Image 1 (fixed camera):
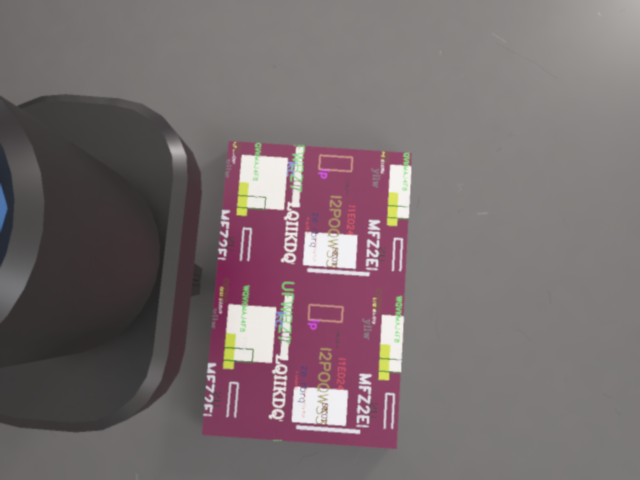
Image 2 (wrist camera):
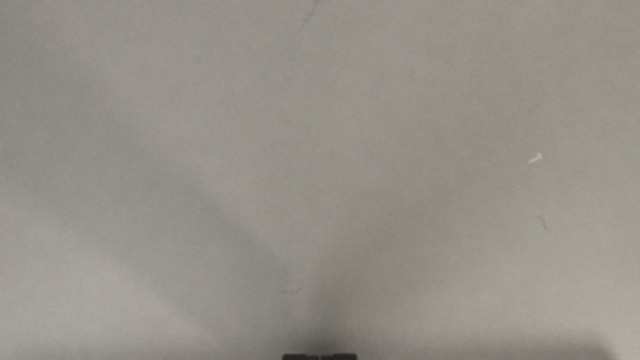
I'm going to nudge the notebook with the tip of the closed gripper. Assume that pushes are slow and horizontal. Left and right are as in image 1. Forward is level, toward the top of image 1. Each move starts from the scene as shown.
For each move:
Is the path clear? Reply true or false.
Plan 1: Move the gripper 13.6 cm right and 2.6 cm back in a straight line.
false
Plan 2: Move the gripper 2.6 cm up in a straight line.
true
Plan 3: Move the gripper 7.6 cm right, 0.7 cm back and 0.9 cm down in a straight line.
false
